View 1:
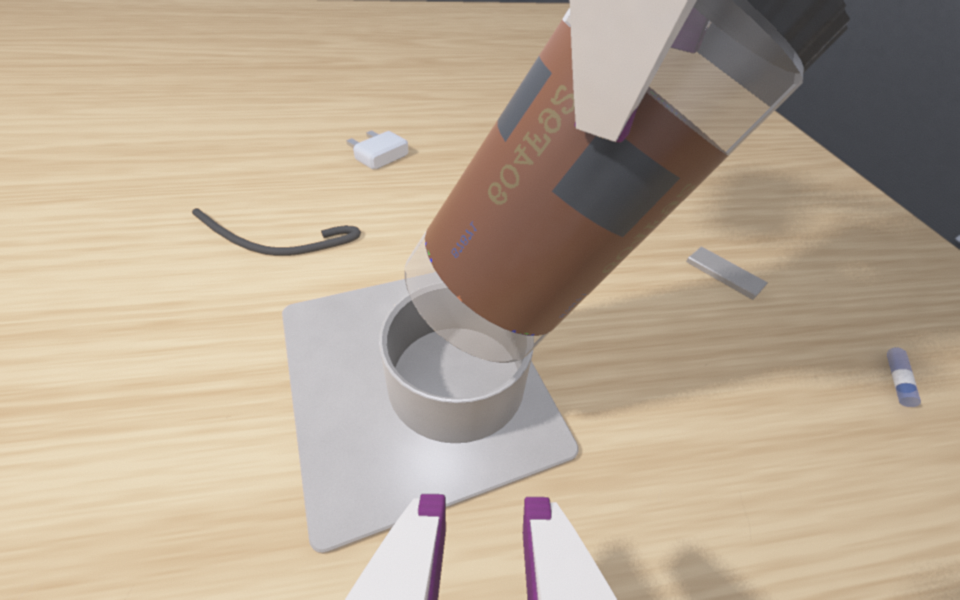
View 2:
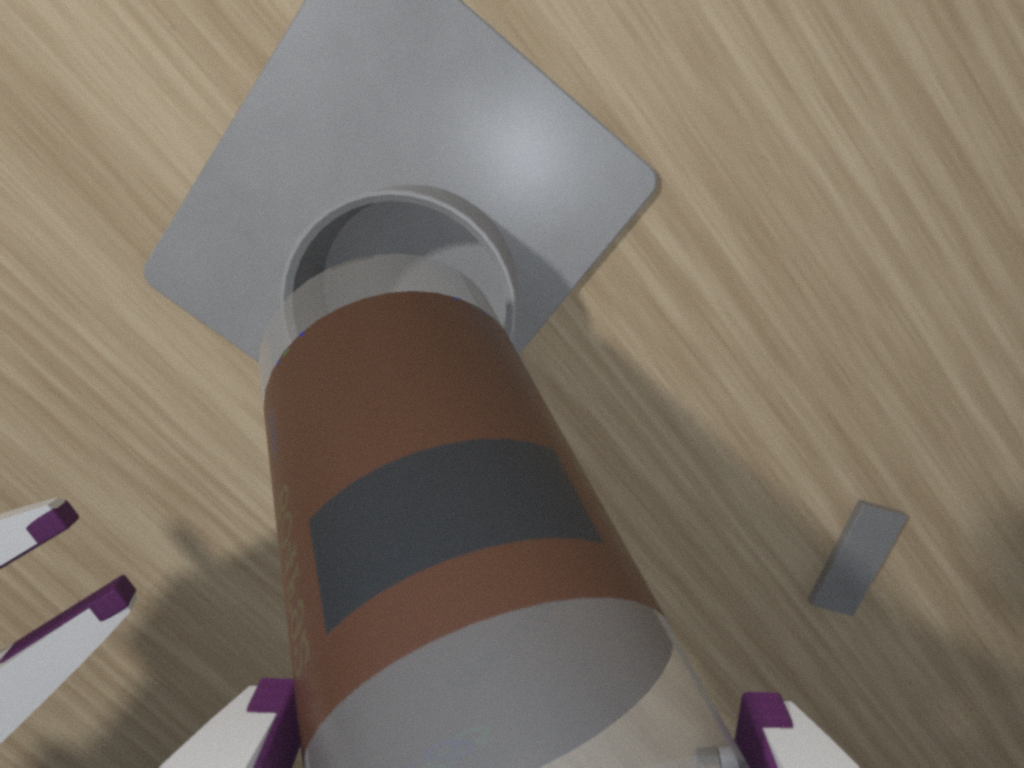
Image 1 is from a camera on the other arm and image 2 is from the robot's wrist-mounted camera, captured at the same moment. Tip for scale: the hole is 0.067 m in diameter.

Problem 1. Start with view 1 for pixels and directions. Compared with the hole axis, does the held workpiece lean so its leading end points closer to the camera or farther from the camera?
closer

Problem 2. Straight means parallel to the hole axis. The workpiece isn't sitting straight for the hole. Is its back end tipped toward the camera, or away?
Away

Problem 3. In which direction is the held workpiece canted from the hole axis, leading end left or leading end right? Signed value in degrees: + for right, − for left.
-30

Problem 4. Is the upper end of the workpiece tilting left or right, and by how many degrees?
Right, 30 degrees

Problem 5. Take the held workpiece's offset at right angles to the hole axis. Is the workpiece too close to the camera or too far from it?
Too close

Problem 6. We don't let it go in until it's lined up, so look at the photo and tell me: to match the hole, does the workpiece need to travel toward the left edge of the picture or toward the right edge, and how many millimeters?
Toward the left edge, 6 mm

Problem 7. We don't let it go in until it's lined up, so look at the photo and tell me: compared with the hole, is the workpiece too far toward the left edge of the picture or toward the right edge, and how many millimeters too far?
Toward the right edge, 6 mm

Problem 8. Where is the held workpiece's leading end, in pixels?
(471, 302)

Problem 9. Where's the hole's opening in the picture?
(457, 334)

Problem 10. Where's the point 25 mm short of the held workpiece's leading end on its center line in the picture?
(503, 262)

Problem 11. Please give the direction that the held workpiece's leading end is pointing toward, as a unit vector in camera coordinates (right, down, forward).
[-0.54, 0.65, 0.53]

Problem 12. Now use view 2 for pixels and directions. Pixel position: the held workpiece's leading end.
(383, 355)

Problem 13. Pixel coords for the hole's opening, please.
(397, 313)

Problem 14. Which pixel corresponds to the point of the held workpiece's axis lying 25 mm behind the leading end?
(403, 414)

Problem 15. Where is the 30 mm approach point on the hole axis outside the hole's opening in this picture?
(377, 337)

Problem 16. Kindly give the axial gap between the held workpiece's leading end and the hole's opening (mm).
25

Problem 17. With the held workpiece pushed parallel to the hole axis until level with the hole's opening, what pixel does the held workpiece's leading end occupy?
(400, 333)

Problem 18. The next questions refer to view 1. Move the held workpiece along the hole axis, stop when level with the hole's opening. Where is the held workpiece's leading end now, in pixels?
(469, 339)
